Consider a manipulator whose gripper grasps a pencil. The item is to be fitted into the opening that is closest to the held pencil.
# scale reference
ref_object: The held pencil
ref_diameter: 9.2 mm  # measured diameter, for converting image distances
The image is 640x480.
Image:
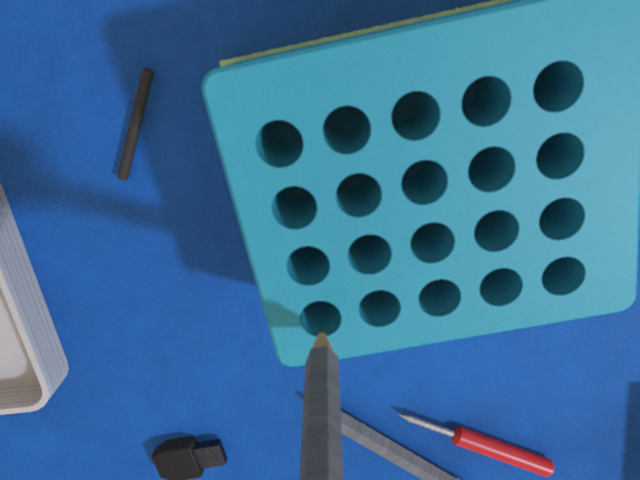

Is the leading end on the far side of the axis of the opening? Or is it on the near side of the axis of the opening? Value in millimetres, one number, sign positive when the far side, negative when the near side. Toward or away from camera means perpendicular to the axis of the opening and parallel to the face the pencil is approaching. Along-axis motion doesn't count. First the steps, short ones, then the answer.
Leading end at [322, 329], opening at [320, 319]
Gap along the axis ≈ 1.4 mm
Pushed straight in, it lands at [322, 327]
Its miss has a component of 8.0 px to the far side
Scale that way ≈ 2.85 px/mm
Offset = 8.0 / 2.85 = 2.8 mm
Answer: +2.8

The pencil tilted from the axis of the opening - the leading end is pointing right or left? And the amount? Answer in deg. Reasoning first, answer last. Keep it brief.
Leading end at [322, 329]
50 mm back along its center line: [321, 458]
If it were straight, that would be at [322, 458]
The difference has a component of 0.9 px left
At about 4.75 px/mm, that's 0.9 / 4.75 = 0.2 mm
Its tail end leans asin(0.2 / 50) = 0° that way
Answer: 0 degrees

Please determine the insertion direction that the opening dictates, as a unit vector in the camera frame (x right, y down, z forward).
[0.00, -0.38, 0.93]

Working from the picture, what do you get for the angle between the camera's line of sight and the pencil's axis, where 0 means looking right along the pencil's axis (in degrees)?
32 degrees

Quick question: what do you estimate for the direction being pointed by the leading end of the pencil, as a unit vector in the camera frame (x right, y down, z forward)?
[0.01, -0.38, 0.93]

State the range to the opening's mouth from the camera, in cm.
15.5 cm

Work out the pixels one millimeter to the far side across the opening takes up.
2.9

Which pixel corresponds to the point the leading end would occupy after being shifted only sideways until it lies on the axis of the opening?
[320, 321]
